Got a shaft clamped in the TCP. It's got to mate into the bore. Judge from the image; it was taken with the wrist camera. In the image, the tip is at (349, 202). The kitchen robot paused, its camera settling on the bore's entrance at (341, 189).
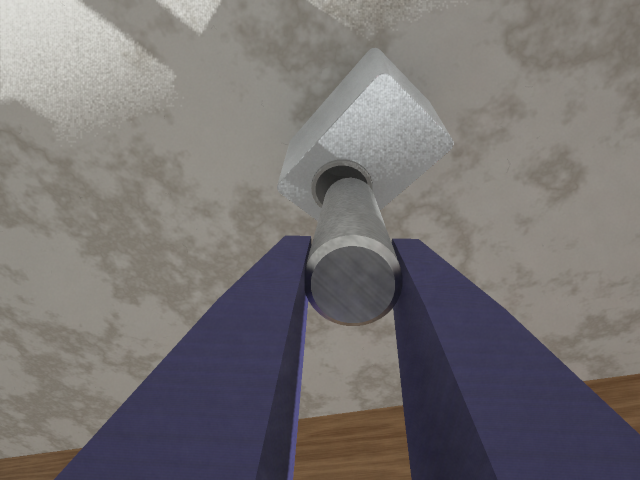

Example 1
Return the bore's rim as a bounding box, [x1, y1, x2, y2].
[315, 165, 368, 212]
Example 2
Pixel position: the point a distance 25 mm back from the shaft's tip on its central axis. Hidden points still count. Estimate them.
(350, 219)
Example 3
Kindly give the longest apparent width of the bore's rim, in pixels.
53
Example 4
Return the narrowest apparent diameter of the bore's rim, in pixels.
46
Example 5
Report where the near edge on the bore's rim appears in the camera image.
(341, 165)
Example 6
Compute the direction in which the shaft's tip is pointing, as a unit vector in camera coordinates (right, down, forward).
[0.07, -0.30, 0.95]
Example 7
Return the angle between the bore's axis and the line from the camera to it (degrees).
29
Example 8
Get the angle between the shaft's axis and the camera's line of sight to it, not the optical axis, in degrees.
12
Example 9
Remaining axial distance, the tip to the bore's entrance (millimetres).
7.4 mm
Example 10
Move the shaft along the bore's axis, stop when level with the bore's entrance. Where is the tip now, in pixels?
(349, 192)
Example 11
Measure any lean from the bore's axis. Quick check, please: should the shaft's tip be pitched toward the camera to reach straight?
Yes
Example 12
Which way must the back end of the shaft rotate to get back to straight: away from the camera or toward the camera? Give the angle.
Away from the camera, 19°
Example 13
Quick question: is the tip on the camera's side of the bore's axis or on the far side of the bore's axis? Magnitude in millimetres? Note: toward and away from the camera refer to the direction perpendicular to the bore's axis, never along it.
1.3 mm to the far side
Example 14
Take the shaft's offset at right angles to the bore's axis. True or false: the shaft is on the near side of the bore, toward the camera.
False
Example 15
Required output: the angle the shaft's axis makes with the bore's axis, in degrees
19
